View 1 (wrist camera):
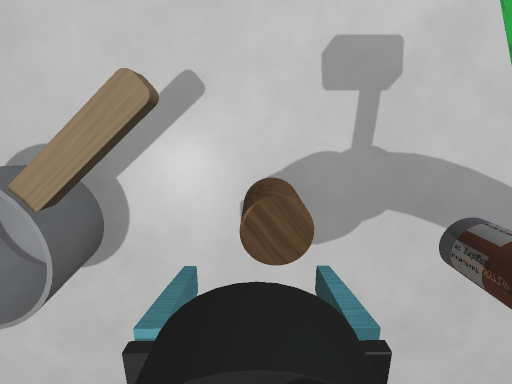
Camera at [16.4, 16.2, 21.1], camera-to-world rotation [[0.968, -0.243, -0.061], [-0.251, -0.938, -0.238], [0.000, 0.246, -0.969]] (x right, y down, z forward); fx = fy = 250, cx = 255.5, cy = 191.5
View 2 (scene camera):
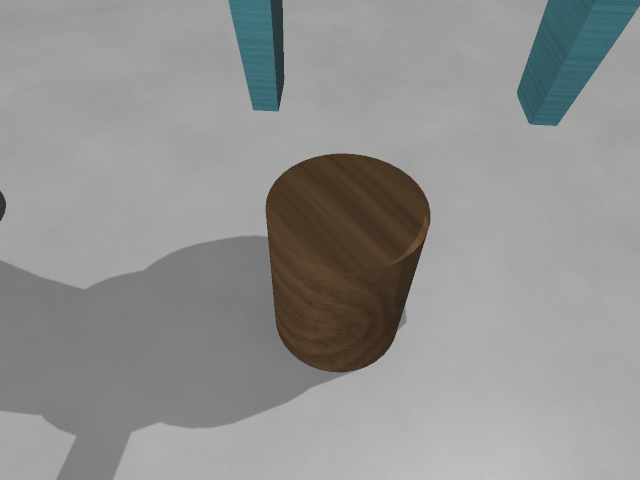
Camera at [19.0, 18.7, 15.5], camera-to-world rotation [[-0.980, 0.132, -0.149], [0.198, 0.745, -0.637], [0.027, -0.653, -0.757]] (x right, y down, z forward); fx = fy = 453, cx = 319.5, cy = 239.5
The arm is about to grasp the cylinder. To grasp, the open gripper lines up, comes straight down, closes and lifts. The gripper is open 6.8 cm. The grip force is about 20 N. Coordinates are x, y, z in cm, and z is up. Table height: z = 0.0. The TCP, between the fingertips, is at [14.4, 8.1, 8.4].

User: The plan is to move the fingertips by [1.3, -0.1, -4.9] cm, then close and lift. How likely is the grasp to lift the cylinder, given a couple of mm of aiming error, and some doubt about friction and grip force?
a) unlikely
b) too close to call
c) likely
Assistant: c

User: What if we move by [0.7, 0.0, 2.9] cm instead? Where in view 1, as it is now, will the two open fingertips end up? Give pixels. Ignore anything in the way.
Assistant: [197, 311] and [345, 311]

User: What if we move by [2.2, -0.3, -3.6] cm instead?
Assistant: [239, 246] and [335, 245]

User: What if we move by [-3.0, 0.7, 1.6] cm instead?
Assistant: [130, 297] and [263, 296]

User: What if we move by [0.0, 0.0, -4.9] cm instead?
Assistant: [211, 241] and [300, 240]

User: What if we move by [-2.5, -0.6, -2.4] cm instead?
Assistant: [173, 273] and [273, 273]

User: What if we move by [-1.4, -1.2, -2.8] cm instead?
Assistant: [193, 274] and [290, 274]

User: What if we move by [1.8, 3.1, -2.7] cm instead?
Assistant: [219, 206] and [324, 206]
